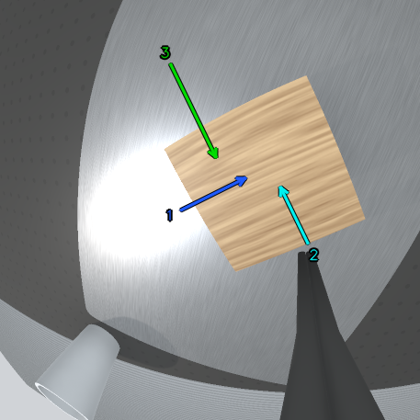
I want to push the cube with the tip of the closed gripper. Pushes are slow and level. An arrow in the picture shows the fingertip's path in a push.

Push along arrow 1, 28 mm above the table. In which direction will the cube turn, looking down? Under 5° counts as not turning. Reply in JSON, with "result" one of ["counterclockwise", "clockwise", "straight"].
{"result": "straight"}
